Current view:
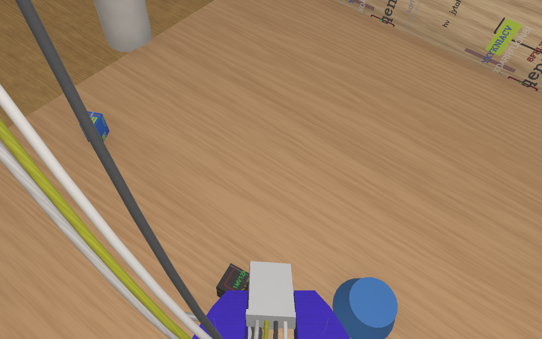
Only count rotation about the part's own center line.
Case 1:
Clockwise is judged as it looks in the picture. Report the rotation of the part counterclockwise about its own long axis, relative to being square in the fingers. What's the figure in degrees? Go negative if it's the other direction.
-7
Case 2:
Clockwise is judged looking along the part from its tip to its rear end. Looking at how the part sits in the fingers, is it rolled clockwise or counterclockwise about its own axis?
Counterclockwise
